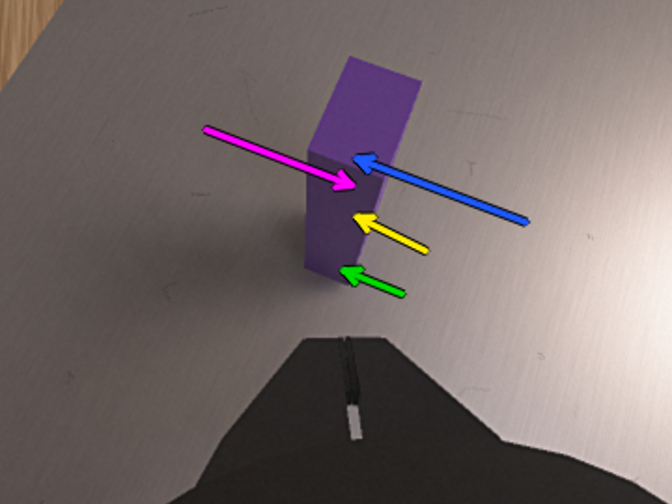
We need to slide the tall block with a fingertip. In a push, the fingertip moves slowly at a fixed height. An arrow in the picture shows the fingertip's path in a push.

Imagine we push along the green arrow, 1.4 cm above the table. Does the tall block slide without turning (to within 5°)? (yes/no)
no
